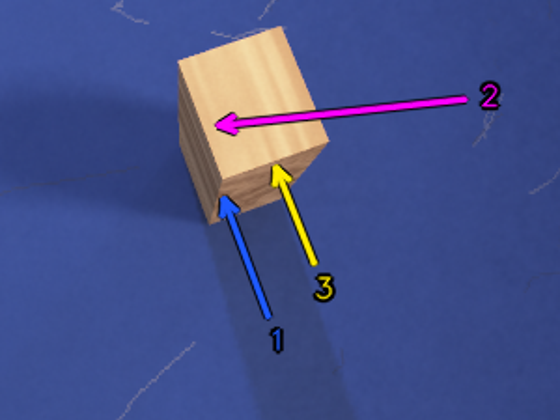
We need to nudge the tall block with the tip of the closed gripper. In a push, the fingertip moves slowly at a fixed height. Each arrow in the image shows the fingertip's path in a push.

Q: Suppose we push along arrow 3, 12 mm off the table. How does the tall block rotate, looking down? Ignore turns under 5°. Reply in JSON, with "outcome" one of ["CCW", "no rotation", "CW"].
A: {"outcome": "CCW"}
